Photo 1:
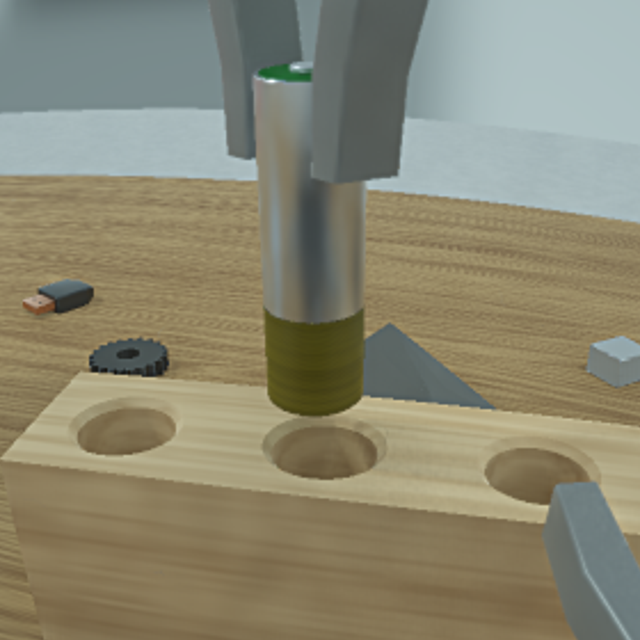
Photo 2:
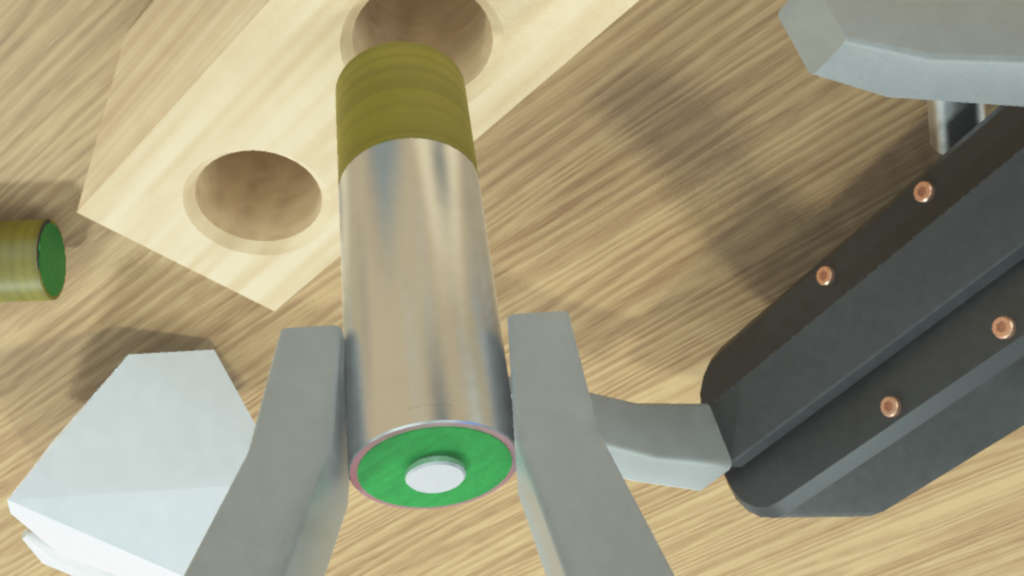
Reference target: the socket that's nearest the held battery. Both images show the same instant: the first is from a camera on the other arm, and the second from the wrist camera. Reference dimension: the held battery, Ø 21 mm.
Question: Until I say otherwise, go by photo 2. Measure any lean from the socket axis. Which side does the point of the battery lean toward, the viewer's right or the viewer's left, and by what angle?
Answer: The viewer's left, 3°
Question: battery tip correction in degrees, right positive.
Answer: 3
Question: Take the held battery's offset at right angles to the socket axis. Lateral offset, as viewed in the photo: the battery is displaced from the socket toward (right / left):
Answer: Left
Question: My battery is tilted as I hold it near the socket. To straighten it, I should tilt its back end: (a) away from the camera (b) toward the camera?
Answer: b
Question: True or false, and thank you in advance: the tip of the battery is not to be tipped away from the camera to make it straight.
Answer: False
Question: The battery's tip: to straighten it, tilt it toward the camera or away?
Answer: Away, by 3°.
